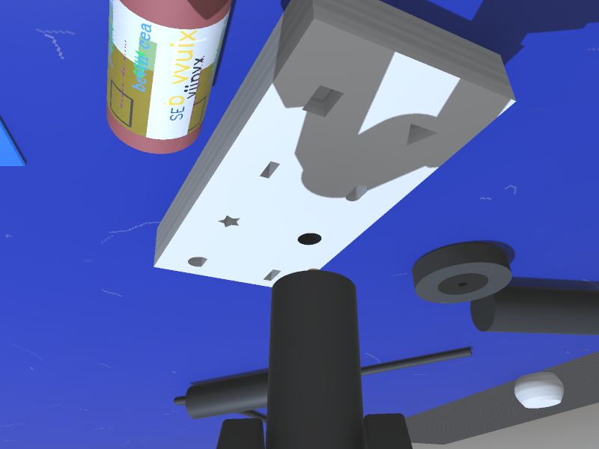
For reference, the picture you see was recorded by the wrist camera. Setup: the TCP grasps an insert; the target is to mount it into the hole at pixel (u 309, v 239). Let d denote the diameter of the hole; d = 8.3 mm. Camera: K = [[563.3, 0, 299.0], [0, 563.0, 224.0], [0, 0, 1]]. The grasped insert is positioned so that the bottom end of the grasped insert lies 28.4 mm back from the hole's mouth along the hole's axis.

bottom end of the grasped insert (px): (313, 272)
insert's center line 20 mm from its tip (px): (314, 341)
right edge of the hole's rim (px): (321, 238)
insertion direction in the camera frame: [-0.05, -0.85, 0.52]
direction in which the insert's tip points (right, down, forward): [0.01, -0.82, 0.57]
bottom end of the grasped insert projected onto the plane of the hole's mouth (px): (307, 186)
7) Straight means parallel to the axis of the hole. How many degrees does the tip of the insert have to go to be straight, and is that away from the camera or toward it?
4°, toward the camera
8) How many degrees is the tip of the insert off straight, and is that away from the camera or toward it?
4°, away from the camera
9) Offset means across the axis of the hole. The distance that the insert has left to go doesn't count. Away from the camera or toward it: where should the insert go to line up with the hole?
Away from it
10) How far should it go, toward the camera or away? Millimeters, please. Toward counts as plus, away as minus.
-31.4 mm
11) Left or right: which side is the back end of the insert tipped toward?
Left
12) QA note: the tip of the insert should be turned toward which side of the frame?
Left
